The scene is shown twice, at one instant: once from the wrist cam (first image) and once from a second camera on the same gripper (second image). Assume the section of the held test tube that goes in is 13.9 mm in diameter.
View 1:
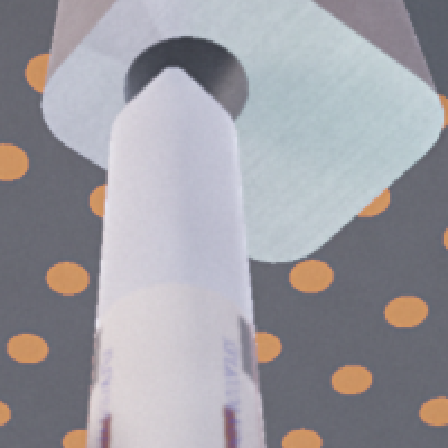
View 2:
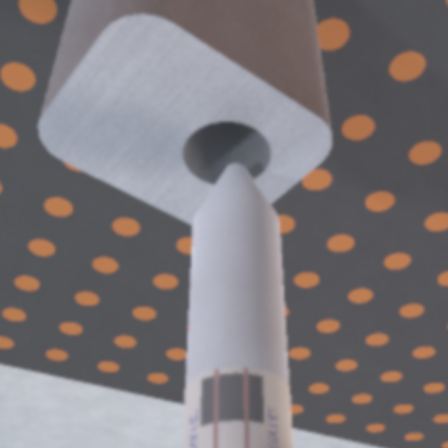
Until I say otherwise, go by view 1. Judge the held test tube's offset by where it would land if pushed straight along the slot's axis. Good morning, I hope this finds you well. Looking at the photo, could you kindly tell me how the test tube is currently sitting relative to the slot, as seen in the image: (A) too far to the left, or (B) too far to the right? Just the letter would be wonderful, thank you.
A
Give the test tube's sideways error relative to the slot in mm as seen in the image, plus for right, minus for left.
-1.5 mm
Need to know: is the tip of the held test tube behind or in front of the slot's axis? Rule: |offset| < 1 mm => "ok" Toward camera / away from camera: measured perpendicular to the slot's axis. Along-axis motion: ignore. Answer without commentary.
In front
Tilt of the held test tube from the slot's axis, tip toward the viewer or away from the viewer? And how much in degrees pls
0 degrees
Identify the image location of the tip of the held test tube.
(173, 80)
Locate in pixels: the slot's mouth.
(186, 89)
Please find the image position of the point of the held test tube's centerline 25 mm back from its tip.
(174, 214)
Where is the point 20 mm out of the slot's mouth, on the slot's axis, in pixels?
(188, 193)
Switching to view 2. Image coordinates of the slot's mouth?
(226, 155)
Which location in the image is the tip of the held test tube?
(235, 170)
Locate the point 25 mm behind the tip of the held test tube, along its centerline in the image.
(236, 287)
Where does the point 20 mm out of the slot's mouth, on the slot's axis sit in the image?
(226, 245)
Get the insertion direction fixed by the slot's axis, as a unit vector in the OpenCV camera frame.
[0.02, -0.77, 0.64]
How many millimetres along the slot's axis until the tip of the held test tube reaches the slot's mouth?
1.4 mm
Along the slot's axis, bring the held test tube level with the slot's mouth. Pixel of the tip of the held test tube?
(235, 164)
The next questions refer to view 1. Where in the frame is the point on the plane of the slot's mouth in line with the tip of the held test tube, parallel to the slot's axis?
(173, 73)
